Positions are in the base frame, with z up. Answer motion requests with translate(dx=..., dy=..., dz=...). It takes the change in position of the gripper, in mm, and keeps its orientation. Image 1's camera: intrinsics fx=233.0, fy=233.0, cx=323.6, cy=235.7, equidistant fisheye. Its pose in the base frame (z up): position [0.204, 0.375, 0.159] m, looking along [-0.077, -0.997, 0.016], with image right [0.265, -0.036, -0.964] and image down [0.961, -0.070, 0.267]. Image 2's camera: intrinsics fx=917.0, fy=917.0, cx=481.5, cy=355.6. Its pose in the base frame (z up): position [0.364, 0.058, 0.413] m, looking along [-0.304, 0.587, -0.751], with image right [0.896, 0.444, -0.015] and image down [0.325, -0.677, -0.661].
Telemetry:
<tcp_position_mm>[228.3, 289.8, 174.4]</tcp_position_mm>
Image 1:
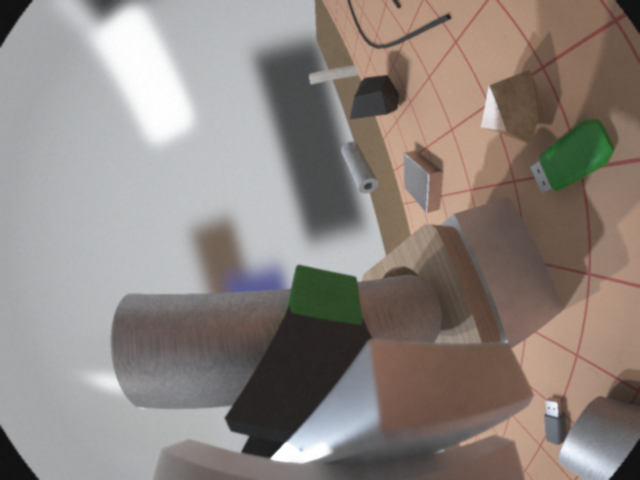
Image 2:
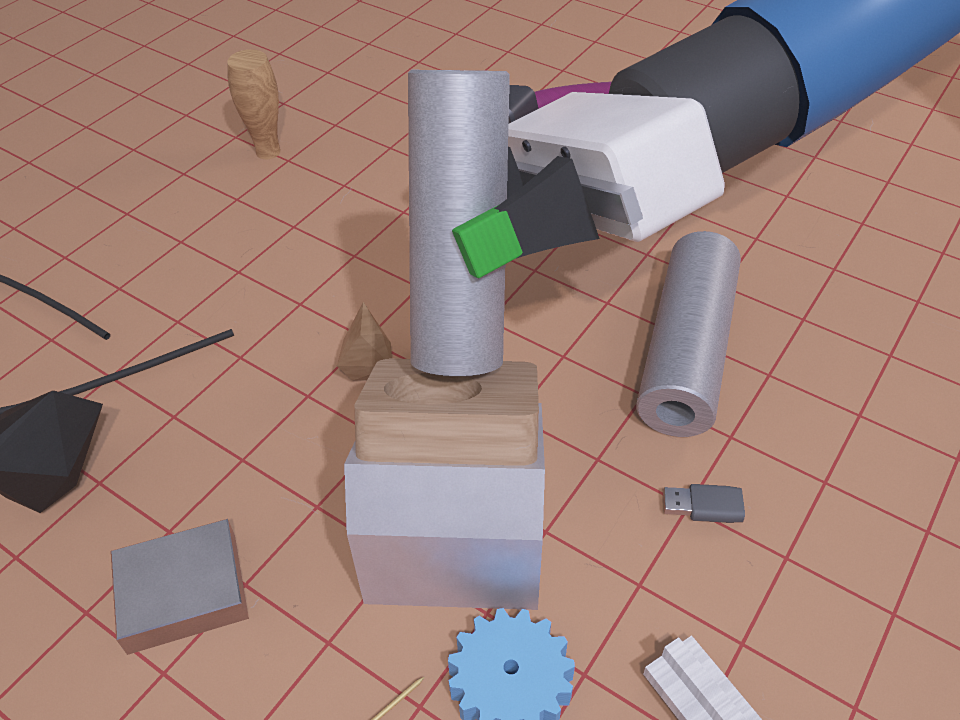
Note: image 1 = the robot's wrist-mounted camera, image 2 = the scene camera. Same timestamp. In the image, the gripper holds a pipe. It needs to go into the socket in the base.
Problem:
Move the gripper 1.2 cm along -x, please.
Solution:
translate(dx=-12.0, dy=0.0, dz=0.0)
